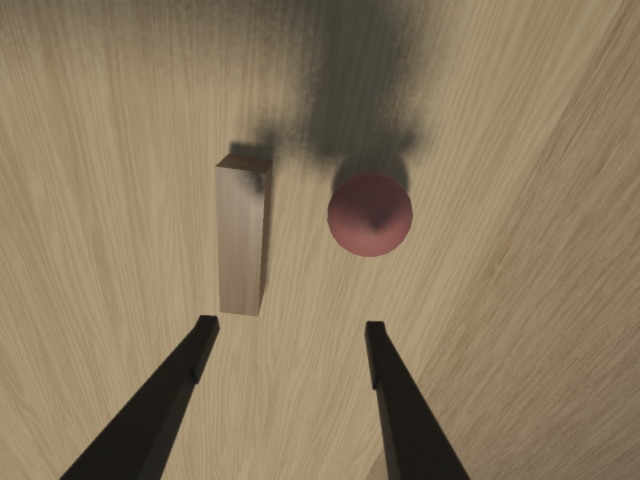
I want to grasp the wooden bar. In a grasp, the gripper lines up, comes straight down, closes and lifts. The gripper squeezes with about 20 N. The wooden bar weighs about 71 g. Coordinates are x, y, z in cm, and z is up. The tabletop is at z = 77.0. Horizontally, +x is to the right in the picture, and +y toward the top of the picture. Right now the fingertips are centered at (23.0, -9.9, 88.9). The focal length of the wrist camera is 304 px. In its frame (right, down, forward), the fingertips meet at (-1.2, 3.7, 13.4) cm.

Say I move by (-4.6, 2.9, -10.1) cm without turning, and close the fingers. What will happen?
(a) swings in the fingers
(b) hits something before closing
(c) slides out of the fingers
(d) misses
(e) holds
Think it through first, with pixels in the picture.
Open fingertips: (189, 180) and (284, 184)
Their height above the table: 1.8 cm
Way in: clear.
The fingers overlap it by 1.3 cm from their tips.
Width at the pads: 3.1 cm
Once gripped, the pads press on it head-on.
Weight: about 71 g
Center of mass: (244, 241), 4.9 cm horizontally from the middle of where it's gripped
The pads can hold that.
Answer: e

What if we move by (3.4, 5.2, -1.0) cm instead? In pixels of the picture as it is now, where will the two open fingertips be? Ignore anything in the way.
(294, 205) and (462, 211)

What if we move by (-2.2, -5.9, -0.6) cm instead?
(200, 391) and (315, 395)

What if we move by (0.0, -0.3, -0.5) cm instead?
(223, 317) and (363, 322)

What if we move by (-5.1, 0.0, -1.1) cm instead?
(119, 304) and (254, 309)

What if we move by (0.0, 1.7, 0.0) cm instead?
(212, 292) and (368, 297)

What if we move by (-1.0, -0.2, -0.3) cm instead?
(200, 319) and (341, 324)

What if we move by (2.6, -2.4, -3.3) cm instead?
(288, 311) and (400, 314)

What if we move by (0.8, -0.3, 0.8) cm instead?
(234, 342) and (386, 347)
